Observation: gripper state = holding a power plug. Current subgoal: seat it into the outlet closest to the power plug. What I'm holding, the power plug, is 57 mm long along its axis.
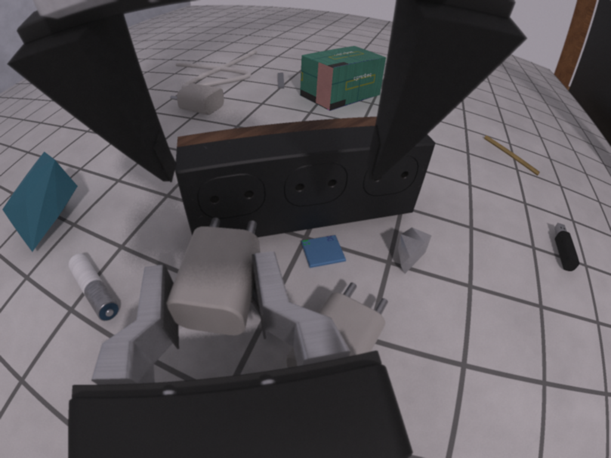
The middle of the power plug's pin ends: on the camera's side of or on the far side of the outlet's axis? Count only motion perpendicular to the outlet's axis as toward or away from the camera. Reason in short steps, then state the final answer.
Leading end at (234, 221), outlet at (231, 197)
Gap along the axis ≈ 17.7 mm
Pushed straight in, it lands at (230, 198)
Its miss has a component of 1.5 px away from the camera
Scale that way ≈ 1.4 px/mm
Offset = 1.5 / 1.4 = 1.1 mm
Final answer: Far side
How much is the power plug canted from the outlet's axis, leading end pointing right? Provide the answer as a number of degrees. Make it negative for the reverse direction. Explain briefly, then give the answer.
Leading end at (234, 221)
50 mm back along its center line: (209, 305)
If it were straight, that would be at (249, 305)
The difference has a component of 39.3 px left
At about 2.4 px/mm, that's 39.3 / 2.4 = 16.4 mm
Its rear end leans asin(16.4 / 50) = 19° that way, so its leading end points right
Final answer: 19
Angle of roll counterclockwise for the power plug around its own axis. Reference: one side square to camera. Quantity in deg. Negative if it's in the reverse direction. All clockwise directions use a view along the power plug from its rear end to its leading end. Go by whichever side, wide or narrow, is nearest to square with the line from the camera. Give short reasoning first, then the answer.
Across its leading end, its midline runs from (212, 219) to (256, 223)
Square to the camera, that would run from (212, 214) to (256, 228)
So it's rolled about 19° counterclockwise
Final answer: 19
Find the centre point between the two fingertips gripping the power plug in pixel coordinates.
(212, 274)
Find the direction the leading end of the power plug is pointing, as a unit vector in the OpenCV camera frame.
[0.08, -0.70, 0.71]
